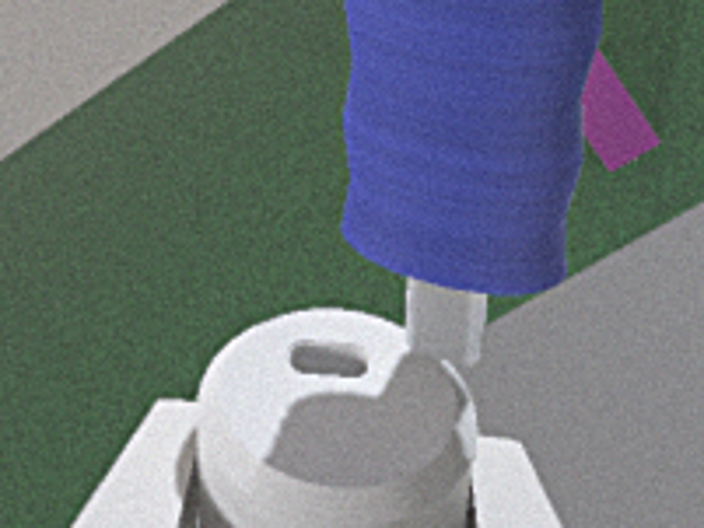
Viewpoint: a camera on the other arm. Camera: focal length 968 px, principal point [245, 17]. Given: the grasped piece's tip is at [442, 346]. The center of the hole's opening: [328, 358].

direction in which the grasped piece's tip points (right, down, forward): [0.03, 0.89, 0.45]
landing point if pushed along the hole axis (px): [441, 359]
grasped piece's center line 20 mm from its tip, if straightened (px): [461, 183]
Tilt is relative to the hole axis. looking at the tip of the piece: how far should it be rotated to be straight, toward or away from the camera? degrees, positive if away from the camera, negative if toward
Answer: -3°
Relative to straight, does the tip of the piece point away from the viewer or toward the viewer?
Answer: away
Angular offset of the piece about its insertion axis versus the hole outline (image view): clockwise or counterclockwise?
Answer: clockwise
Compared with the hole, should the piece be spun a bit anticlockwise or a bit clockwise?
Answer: anticlockwise
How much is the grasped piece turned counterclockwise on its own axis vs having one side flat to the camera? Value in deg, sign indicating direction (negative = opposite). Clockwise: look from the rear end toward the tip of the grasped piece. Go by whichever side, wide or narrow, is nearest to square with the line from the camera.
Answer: -10
